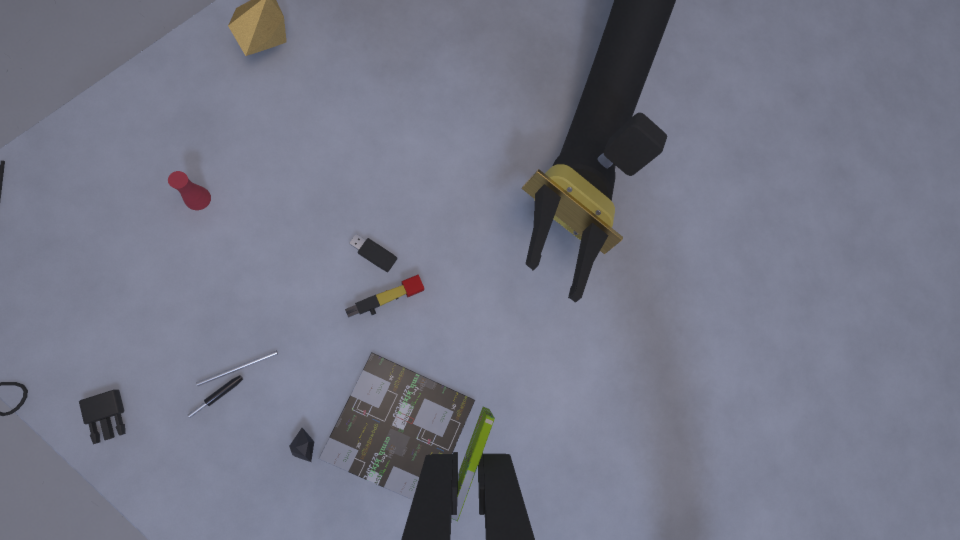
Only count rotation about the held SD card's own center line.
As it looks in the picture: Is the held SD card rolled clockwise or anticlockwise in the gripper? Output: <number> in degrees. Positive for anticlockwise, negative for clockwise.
-21
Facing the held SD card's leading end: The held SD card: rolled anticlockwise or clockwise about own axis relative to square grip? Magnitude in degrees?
21° anticlockwise
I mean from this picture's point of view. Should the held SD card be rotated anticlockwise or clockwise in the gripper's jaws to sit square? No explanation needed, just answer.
Anticlockwise
